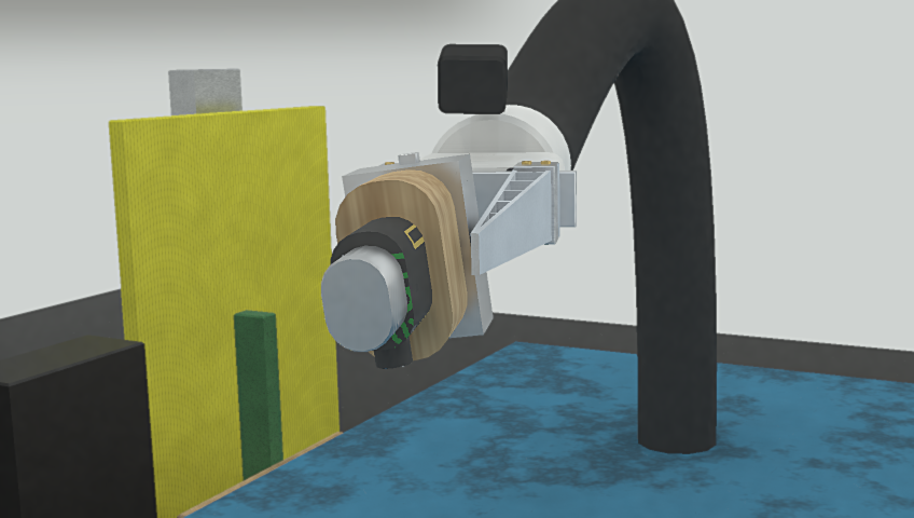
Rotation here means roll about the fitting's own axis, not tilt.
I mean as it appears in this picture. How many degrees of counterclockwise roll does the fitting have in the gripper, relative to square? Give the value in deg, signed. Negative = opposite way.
+7

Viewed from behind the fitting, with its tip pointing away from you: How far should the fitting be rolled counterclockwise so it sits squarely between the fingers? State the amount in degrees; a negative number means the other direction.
+7

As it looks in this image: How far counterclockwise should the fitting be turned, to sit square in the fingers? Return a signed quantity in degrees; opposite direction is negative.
-7
